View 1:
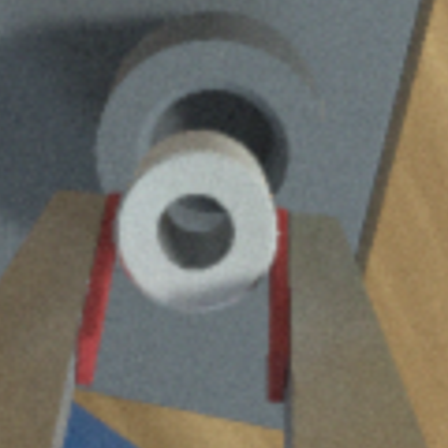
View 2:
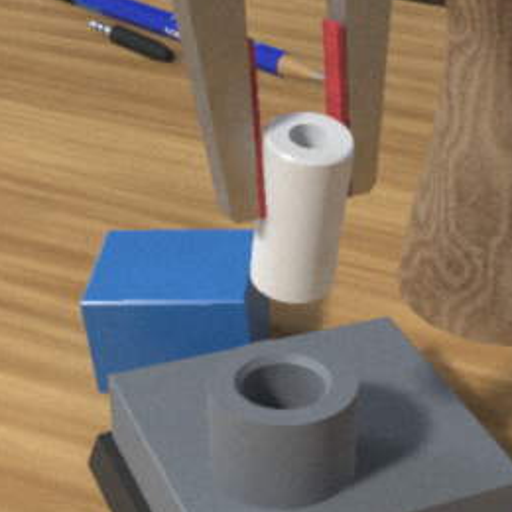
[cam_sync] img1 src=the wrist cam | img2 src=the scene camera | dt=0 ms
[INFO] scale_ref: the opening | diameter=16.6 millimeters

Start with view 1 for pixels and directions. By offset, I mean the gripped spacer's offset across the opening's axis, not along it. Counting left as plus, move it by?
-1.2 mm
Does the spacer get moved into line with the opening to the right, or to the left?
right
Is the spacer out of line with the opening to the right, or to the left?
left
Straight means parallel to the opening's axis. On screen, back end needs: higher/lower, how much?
Lower, 10°
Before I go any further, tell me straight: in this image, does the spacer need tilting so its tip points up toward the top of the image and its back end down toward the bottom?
Yes
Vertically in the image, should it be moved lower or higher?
Lower
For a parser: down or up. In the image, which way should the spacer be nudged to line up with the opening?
down
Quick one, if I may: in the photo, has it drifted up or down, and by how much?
Up, 1.1 mm
